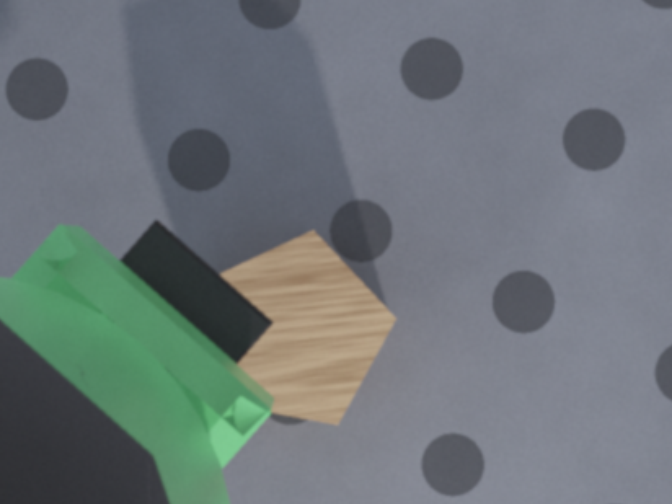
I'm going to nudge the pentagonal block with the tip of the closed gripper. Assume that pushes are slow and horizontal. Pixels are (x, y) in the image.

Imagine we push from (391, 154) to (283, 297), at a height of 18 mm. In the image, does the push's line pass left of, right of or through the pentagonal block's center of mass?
Left of it

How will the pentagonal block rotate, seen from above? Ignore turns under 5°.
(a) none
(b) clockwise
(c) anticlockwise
c
